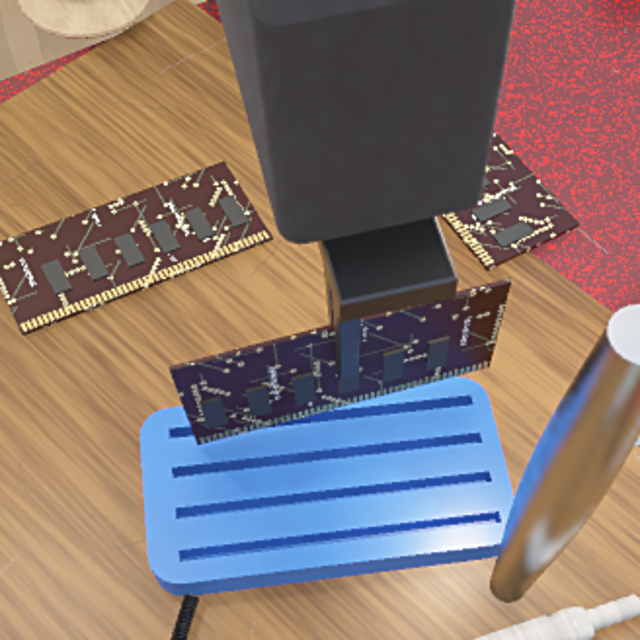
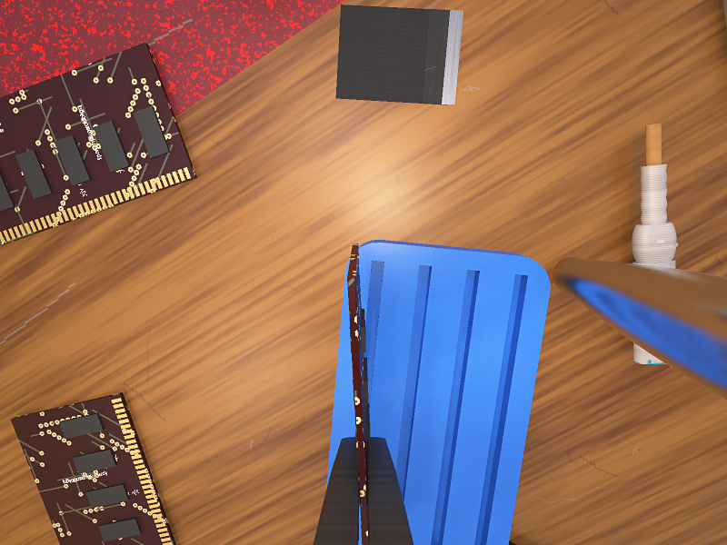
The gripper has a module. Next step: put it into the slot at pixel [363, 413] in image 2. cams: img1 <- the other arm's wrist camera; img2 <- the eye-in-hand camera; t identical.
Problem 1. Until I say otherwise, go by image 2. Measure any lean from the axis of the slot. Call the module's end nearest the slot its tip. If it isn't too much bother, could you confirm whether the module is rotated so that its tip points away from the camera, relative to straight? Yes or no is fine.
No

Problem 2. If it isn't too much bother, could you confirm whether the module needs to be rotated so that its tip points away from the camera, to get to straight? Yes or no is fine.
Yes

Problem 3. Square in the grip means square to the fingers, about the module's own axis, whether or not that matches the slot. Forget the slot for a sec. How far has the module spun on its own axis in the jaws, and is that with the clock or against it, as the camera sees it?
3 degrees against the clock

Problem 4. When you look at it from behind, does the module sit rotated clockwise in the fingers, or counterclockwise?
counterclockwise

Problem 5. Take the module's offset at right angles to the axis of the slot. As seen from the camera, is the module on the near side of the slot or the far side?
near

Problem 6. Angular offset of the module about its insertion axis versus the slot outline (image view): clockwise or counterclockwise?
counterclockwise

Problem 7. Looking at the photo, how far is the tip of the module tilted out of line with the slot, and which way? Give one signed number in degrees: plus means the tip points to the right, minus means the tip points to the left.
-3°
